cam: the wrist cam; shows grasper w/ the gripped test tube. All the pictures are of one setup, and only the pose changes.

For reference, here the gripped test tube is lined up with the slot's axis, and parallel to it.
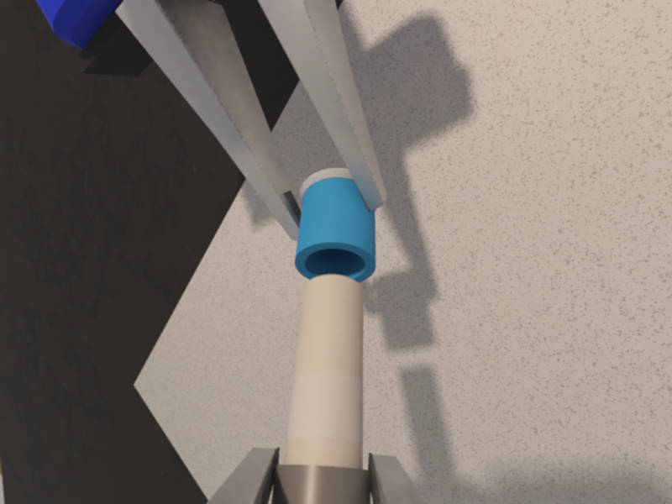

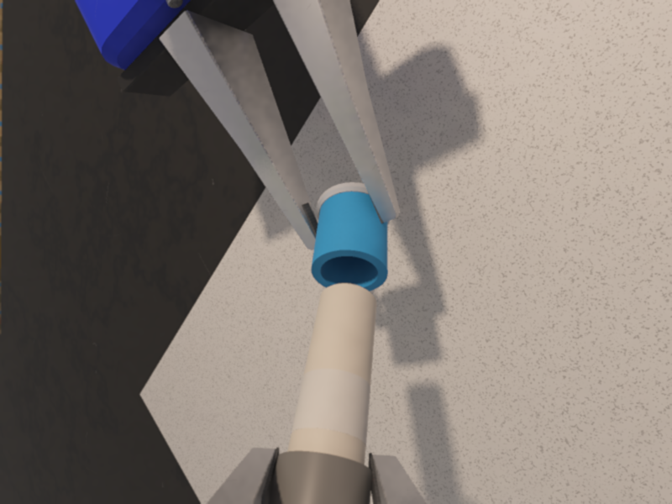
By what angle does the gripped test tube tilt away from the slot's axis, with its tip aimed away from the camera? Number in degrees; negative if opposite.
5
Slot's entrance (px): x=349, y=273

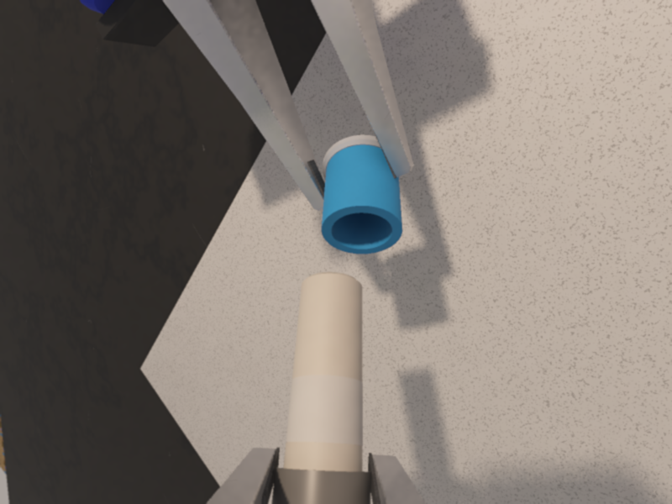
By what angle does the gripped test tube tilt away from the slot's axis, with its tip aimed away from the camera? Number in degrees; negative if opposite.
-2
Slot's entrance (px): x=361, y=232

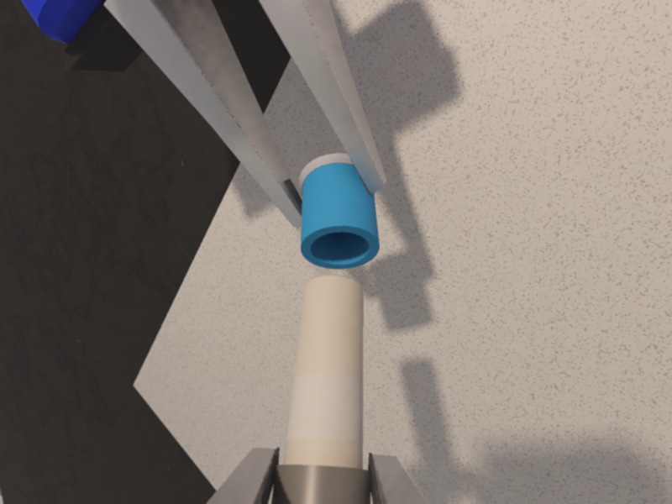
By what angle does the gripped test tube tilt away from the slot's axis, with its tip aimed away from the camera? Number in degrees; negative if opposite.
2
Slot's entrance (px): x=340, y=249

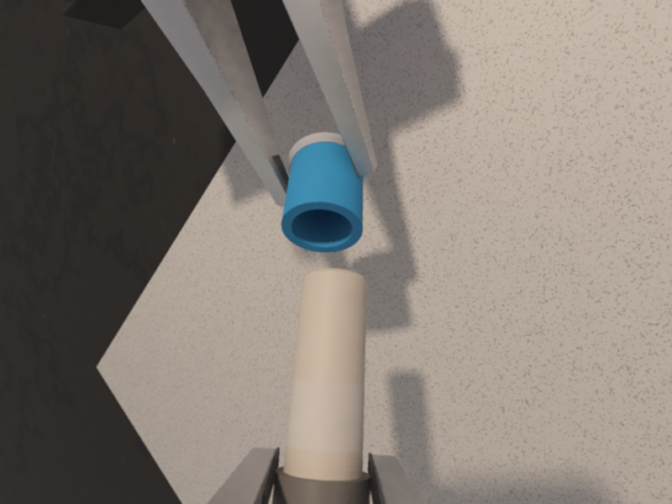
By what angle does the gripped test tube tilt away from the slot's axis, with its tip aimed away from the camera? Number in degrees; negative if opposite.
-11
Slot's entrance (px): x=322, y=229
